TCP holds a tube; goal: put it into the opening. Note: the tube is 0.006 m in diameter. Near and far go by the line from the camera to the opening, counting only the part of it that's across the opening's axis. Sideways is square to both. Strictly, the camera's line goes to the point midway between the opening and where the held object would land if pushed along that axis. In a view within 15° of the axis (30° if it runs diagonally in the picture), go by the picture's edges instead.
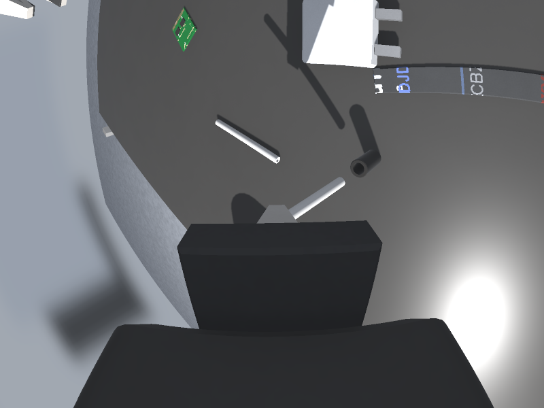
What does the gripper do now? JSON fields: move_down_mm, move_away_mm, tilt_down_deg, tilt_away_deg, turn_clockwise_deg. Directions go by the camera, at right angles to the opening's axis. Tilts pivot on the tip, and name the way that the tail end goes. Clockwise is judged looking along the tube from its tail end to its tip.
{"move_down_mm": 0.2, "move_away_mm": -14.5, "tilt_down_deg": 2, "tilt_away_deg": -13, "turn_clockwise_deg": 0}

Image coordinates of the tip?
(340, 181)

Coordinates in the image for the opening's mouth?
(358, 168)

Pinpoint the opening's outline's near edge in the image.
(362, 165)

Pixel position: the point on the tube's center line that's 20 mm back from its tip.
(319, 196)

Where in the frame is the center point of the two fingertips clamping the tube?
(277, 222)

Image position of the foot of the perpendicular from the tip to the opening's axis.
(358, 169)

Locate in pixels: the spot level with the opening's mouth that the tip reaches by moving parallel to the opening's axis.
(341, 181)
